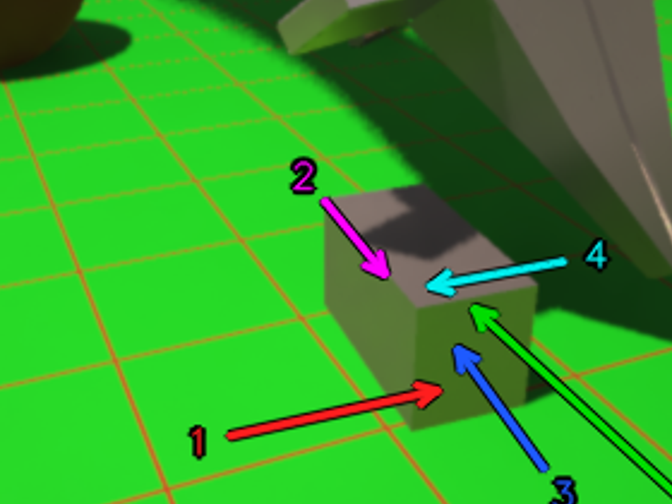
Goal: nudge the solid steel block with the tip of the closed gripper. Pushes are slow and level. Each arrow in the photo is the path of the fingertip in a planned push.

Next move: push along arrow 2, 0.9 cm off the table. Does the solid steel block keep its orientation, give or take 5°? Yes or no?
Yes

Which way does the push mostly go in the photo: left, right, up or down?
down

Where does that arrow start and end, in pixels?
From (324, 201) to (384, 274)
